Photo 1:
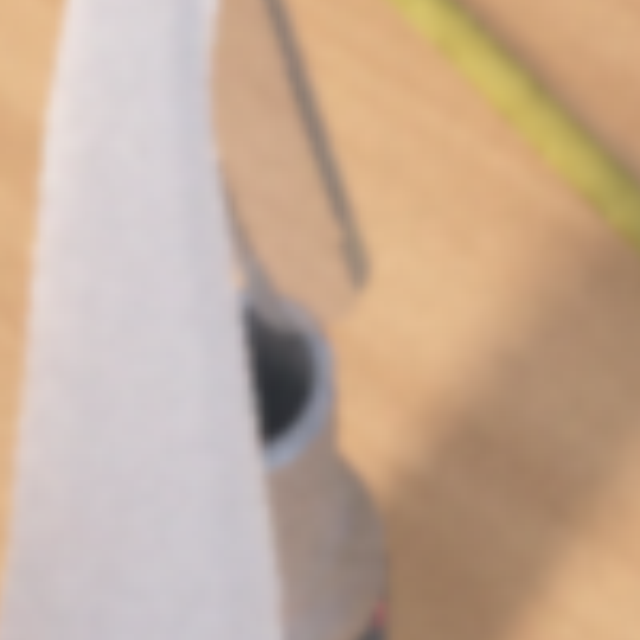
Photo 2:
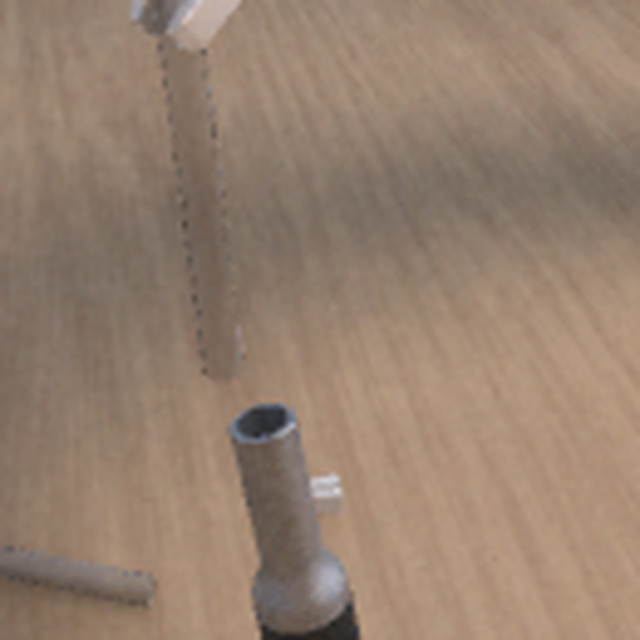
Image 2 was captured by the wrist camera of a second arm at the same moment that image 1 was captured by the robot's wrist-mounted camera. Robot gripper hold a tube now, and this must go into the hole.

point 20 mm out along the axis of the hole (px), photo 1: [227, 264]
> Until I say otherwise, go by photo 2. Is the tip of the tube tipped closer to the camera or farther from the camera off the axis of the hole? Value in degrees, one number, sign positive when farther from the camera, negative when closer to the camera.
4
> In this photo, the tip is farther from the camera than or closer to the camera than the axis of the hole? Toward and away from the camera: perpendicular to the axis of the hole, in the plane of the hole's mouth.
farther
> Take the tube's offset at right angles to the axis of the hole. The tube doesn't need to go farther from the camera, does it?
No, it doesn't.
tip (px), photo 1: [308, 271]
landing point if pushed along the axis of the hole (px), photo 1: [311, 337]
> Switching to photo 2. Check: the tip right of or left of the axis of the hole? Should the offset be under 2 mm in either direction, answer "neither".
left
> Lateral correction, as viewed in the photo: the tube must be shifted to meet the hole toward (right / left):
Right
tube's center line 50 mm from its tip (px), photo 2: [192, 128]
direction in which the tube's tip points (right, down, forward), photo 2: [0.08, 0.90, 0.42]
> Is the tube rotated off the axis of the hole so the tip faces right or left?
left
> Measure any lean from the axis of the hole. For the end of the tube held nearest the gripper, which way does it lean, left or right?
right
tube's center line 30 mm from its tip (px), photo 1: [240, 89]
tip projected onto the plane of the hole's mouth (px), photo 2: [235, 421]
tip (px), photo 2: [223, 369]
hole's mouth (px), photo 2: [262, 421]
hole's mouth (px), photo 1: [239, 377]
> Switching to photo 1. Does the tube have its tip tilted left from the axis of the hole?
no
